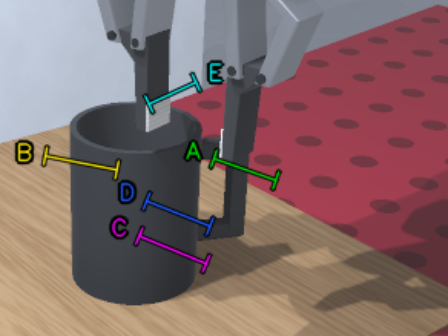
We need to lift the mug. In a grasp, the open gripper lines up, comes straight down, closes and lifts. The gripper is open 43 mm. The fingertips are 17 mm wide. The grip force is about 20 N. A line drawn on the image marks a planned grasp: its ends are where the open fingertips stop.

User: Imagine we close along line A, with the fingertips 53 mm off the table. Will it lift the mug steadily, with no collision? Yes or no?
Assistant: No
